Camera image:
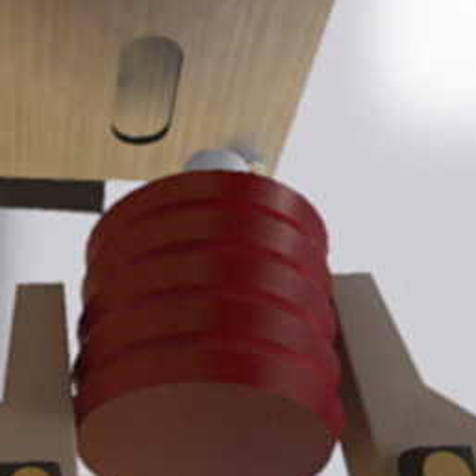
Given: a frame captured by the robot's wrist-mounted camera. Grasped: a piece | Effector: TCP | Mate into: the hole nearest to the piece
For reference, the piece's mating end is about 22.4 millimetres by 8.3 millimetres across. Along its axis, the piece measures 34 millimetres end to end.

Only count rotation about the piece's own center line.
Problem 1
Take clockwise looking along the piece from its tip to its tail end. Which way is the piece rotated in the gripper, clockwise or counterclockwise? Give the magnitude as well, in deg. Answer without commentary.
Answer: 4.5° counterclockwise
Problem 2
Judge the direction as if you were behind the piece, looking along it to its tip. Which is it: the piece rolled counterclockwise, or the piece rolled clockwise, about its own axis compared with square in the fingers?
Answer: Clockwise
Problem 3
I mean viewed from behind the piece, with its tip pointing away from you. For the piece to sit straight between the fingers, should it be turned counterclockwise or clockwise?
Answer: Counterclockwise
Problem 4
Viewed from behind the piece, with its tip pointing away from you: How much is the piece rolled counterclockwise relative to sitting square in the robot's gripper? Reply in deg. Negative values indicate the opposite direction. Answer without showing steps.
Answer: -4.5
